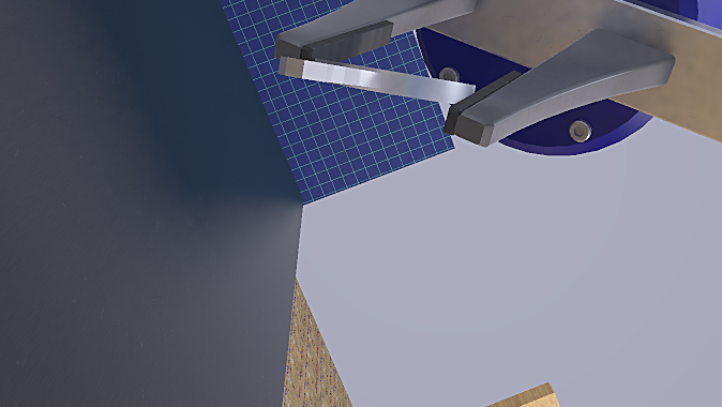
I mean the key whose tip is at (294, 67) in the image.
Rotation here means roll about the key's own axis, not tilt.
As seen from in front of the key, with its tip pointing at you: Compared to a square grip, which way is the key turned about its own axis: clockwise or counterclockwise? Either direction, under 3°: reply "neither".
counterclockwise
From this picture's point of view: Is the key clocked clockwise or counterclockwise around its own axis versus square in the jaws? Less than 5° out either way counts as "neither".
counterclockwise
